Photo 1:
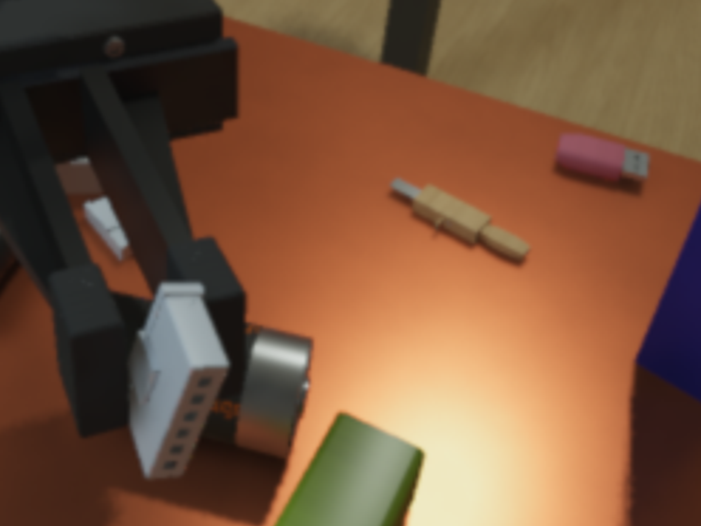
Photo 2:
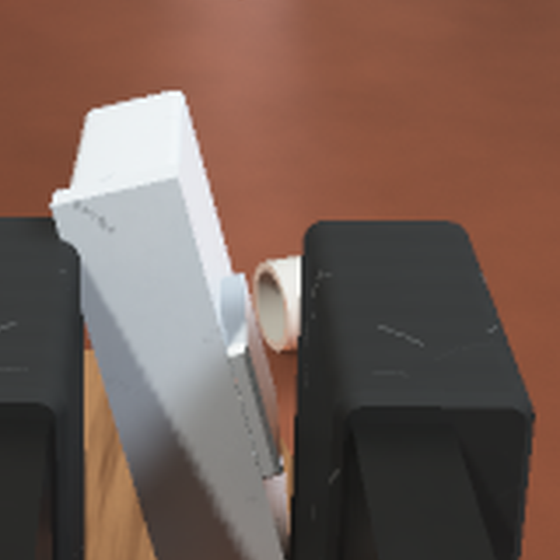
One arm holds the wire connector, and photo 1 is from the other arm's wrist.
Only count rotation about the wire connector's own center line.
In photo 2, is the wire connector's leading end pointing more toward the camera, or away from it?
Away
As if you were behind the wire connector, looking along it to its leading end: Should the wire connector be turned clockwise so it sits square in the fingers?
Yes
